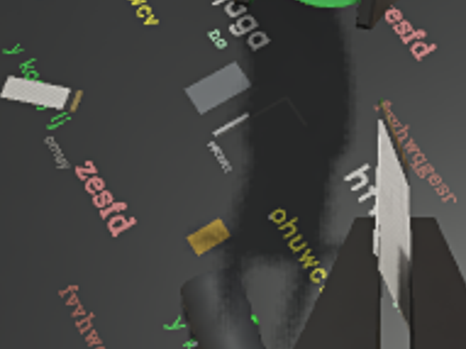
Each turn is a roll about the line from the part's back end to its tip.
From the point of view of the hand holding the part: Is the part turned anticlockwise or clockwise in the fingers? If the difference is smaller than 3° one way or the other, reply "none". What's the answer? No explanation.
Anticlockwise
